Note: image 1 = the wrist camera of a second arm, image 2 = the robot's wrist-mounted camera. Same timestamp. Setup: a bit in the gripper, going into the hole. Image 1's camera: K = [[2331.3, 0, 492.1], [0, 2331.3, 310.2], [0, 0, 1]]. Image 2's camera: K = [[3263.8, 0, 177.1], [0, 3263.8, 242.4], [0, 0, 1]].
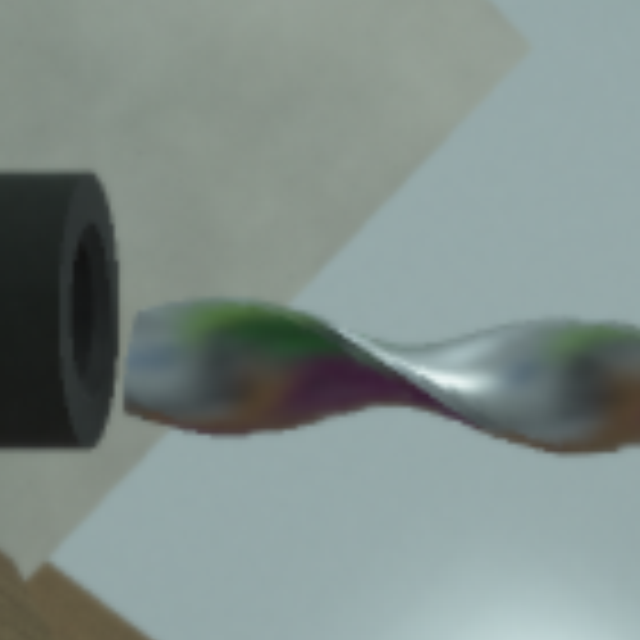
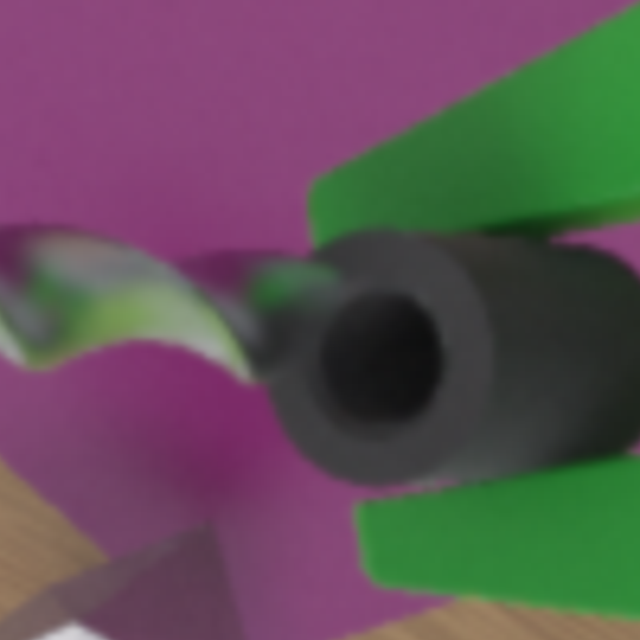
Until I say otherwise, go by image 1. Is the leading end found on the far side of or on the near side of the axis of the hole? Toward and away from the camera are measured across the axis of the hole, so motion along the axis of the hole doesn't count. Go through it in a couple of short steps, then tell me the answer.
Image 1: leading end at (131, 360), hole at (91, 310)
Image 2: leading end at (301, 321), hole at (375, 357)
Let g be the gap along the axis, d the offset away from image 1's camera, and s the offset downward in image 1
s ≈ 2.7 mm
In image 1 it looks 2.1 mm out along the axis: 0.98 g + 0.21 d = 2.1
In image 2 it looks 4.1 mm out along the axis: 0.47 g + 0.87 d + 0.15 s = 4.1
Solving: g = 1.4 mm, d = 3.5 mm
So: Far side
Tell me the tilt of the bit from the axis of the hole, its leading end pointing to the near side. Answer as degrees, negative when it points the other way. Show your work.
If it were straight, the bit would be seen about 79° from end-on
It's seen about 84° from end-on
Its rear end leans 84 - 79 = 5° to the far side, so its leading end points to the near side
So: 5
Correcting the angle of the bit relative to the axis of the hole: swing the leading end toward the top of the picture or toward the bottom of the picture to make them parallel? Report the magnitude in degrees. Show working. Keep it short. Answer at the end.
Leading end at (131, 360)
20 mm back along its center line: (501, 381)
If it were straight, that would be at (501, 361)
The difference has a component of 20.8 px toward the bottom of the picture
At about 18.55 px/mm, that's 20.8 / 18.55 = 1.1 mm
Its rear end leans asin(1.1 / 20) = 3° that way, so its leading end points toward the top of the picture
So: 3° down
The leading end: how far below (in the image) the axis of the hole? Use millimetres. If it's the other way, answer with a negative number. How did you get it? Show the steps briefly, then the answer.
Leading end at (131, 360), hole at (91, 310)
Gap along the axis ≈ 1.4 mm
Pushed straight in, it lands at (105, 360)
Its miss has a component of 50.1 px toward the bottom of the picture
Scale that way ≈ 18.79 px/mm
Offset = 50.1 / 18.79 = 2.7 mm
So: 2.7
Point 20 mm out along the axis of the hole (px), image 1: (471, 310)
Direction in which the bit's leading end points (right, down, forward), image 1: [-1.00, -0.06, -0.04]
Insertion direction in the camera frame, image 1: [-1.00, 0.00, 0.05]
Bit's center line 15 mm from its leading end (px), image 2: (138, 306)
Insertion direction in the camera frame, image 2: [0.52, 0.03, 0.85]
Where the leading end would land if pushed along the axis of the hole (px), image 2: (313, 321)
